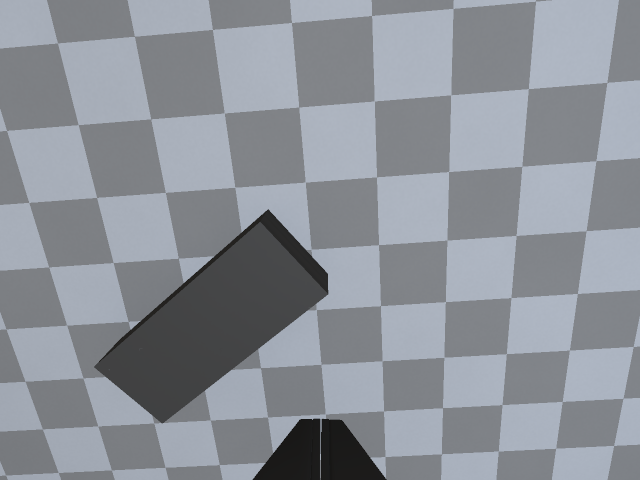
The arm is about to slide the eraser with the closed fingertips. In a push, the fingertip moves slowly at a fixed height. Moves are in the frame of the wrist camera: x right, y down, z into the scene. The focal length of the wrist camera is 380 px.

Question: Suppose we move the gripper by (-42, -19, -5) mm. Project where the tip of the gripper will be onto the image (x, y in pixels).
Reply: (159, 365)

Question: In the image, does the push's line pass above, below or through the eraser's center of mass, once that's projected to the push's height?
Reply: Below it

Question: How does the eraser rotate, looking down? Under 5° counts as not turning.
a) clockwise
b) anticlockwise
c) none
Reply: a

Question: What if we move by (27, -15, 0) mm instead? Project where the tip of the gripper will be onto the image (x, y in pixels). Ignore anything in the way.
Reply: (419, 373)

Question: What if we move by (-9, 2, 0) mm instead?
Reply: (287, 434)
